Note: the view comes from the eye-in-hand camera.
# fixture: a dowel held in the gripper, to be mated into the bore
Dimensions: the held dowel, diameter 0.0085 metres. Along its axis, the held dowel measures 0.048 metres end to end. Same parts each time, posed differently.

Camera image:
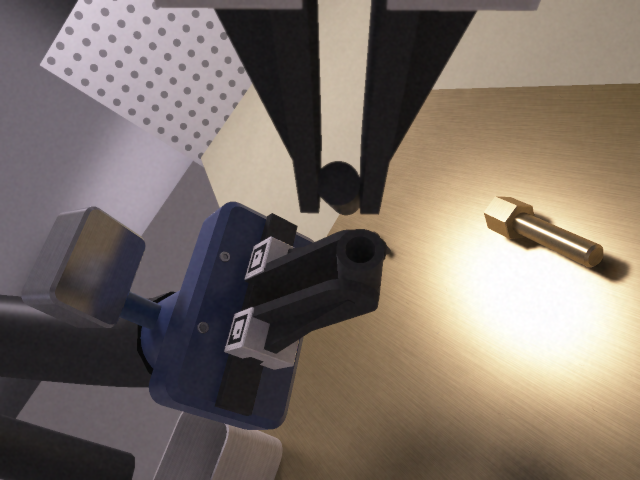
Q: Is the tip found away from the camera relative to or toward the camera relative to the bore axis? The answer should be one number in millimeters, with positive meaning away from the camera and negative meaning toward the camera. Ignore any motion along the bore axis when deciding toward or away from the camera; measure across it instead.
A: 1

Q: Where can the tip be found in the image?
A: [346, 200]

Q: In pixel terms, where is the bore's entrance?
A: [360, 249]

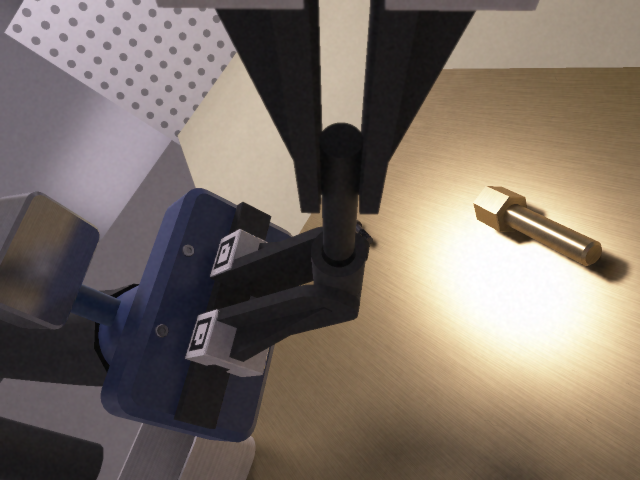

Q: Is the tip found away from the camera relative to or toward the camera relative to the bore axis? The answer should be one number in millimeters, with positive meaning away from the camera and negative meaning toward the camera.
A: 0

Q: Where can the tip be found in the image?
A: [338, 246]

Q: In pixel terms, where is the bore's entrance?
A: [338, 251]

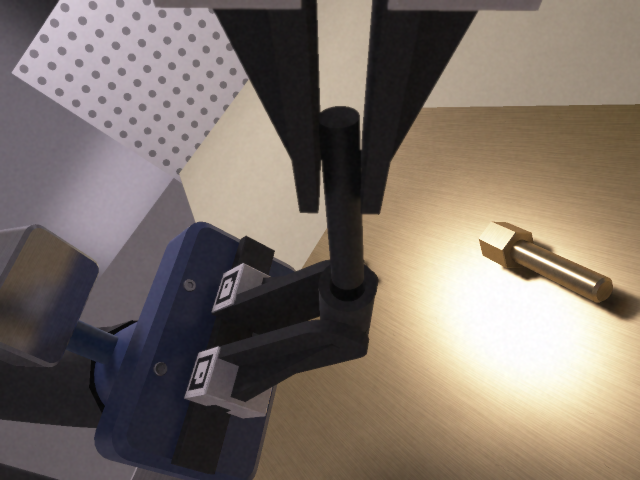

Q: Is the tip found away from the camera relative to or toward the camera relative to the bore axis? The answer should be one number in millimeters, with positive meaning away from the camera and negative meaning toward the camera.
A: 0

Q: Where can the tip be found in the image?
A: [347, 277]

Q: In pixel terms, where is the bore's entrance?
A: [347, 284]

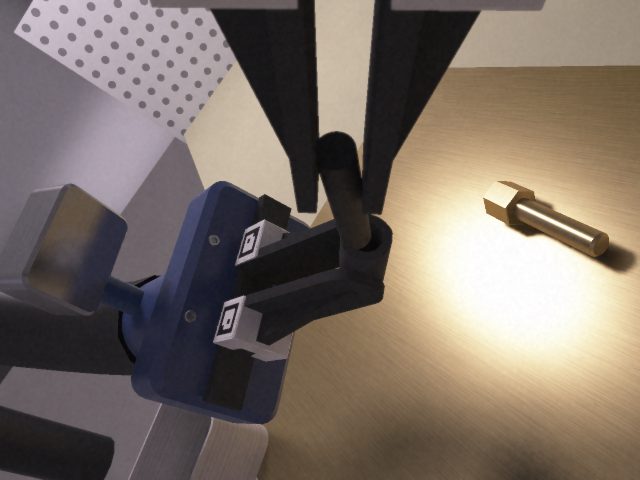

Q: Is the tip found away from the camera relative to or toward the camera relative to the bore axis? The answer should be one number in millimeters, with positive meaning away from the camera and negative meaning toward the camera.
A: -5

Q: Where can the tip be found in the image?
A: [355, 234]

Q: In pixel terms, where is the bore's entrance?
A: [366, 237]

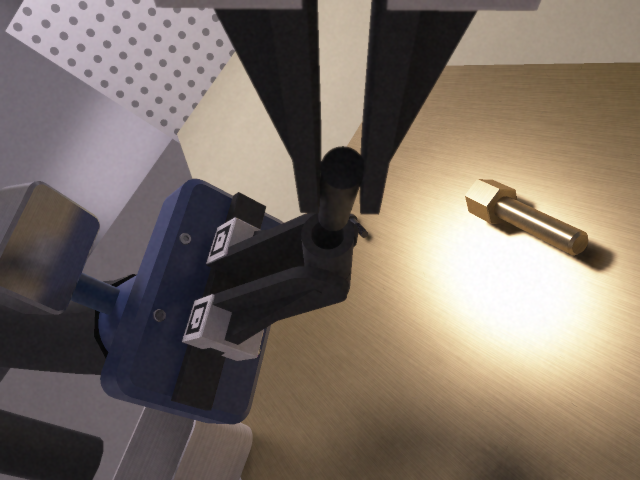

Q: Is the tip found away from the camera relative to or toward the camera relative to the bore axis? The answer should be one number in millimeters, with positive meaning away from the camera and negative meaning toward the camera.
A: 1

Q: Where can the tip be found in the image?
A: [333, 216]

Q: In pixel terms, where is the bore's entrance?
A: [327, 234]
